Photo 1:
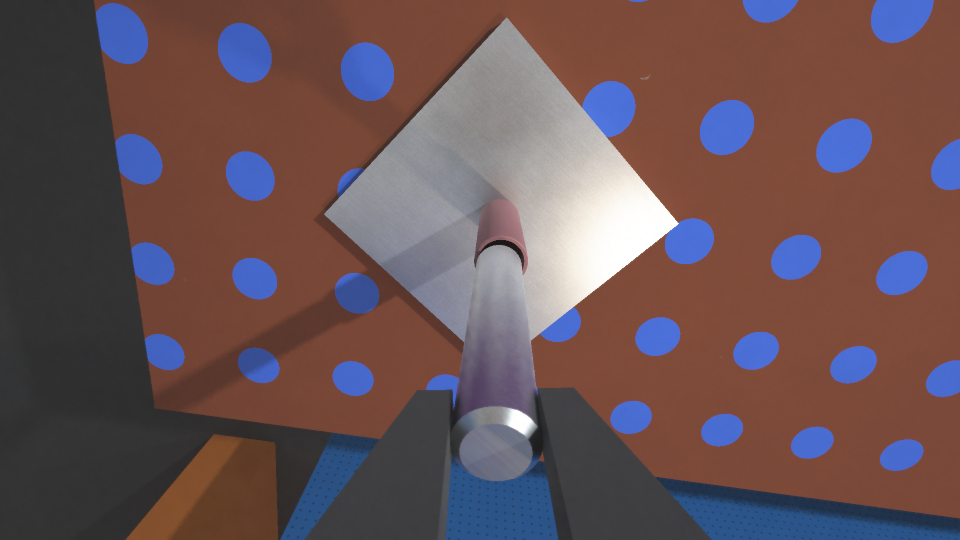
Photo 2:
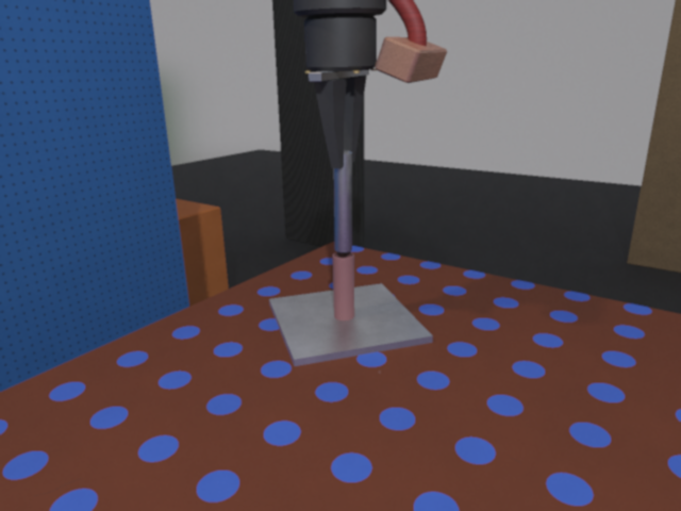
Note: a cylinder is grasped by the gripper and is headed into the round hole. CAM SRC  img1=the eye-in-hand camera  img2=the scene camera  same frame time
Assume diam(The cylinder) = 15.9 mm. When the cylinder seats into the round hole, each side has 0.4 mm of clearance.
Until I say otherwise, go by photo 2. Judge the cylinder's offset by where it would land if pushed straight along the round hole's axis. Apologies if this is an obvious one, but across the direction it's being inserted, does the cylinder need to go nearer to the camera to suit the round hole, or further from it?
nearer

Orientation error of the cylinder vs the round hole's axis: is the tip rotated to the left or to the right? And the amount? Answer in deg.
0°
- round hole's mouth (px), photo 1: (501,261)
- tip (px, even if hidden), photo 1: (498,264)
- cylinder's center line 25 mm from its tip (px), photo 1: (498,293)
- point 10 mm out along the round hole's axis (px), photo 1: (501,271)
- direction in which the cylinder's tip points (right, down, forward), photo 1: [0.05, -0.36, 0.93]
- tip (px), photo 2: (343,251)
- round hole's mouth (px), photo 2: (343,254)
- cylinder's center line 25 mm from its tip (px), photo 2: (343,224)
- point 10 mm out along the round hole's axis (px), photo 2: (343,244)
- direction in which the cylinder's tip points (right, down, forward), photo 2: [0.01, 0.94, 0.33]
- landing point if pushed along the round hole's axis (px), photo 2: (343,254)
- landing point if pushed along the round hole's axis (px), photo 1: (498,261)
